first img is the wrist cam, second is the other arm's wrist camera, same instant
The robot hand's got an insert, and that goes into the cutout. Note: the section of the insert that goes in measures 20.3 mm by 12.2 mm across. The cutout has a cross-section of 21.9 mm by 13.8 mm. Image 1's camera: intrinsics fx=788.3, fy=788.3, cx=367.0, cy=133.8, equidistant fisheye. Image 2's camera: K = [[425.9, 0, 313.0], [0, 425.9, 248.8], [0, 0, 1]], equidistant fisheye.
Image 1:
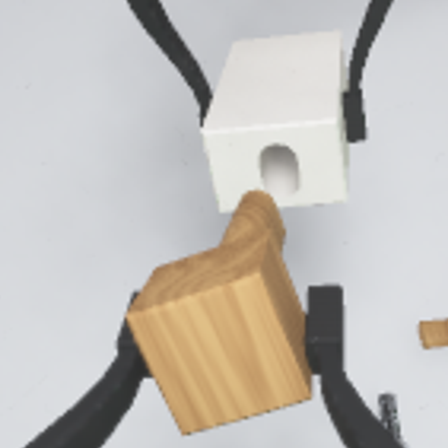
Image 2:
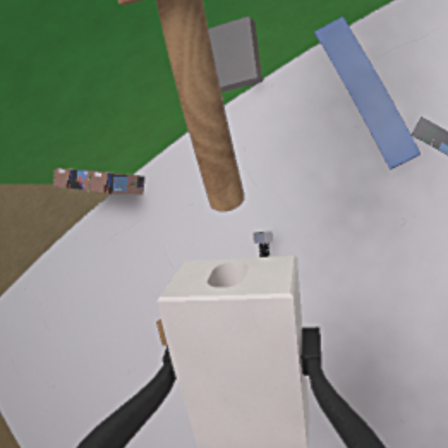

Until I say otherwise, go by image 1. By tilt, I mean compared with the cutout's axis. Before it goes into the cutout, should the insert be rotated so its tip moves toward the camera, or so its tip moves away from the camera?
It should be rotated so its tip moves toward the camera.

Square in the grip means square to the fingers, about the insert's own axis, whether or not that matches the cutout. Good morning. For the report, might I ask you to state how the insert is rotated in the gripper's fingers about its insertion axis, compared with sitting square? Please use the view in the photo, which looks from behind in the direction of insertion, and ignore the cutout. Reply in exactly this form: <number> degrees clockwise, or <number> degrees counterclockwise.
16 degrees counterclockwise

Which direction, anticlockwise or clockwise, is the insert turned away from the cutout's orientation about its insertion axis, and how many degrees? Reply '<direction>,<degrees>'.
anticlockwise,13

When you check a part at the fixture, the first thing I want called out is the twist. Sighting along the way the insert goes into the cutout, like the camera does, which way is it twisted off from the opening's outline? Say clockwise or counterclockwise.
counterclockwise

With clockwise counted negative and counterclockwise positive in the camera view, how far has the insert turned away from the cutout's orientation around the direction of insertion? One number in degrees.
+13°

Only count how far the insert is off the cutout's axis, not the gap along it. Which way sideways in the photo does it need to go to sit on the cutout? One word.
right
